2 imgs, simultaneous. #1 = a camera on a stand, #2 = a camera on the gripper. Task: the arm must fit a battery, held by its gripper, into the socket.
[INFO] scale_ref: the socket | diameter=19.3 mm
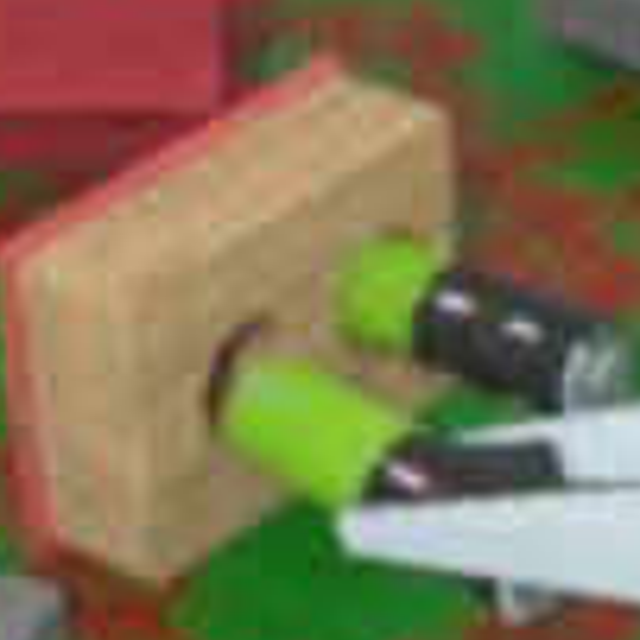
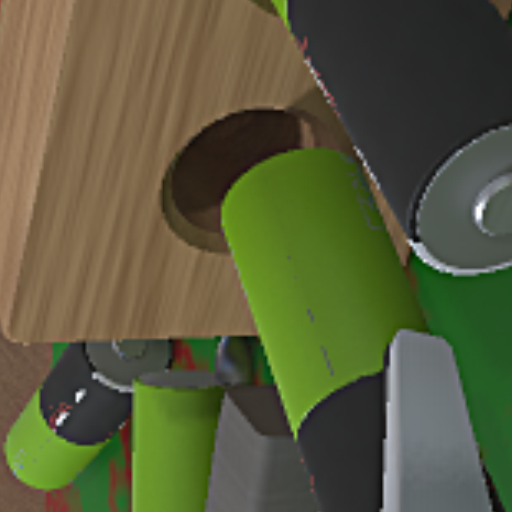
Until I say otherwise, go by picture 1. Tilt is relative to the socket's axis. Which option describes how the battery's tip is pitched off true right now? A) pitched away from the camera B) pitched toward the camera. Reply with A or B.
A

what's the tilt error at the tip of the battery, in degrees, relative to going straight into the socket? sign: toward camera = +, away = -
-6°

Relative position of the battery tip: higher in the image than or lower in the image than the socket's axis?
lower

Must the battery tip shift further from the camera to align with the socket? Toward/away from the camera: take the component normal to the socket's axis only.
no

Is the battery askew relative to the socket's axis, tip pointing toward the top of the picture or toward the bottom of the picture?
up

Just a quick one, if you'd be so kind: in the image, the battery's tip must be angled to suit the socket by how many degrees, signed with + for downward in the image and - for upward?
+5°

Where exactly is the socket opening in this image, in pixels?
(250, 381)

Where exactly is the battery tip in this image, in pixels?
(270, 409)

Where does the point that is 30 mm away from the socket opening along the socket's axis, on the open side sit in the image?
(393, 439)

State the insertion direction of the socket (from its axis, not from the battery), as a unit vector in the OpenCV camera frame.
[-0.72, -0.38, 0.57]

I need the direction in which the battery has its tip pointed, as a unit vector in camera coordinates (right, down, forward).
[-0.62, -0.45, 0.64]

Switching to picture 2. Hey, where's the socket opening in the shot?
(251, 182)

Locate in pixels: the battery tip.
(292, 199)

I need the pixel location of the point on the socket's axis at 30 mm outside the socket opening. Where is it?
(336, 356)

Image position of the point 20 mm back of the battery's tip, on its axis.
(342, 330)

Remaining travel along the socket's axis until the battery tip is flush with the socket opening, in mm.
3.5 mm

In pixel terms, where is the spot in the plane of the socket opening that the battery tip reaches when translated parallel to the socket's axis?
(283, 180)

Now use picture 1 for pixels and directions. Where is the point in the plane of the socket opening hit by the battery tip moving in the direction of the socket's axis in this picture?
(253, 402)

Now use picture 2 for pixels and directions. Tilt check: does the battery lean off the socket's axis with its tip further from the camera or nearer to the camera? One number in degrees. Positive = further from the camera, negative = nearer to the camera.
-7

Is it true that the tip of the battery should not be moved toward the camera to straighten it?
Yes
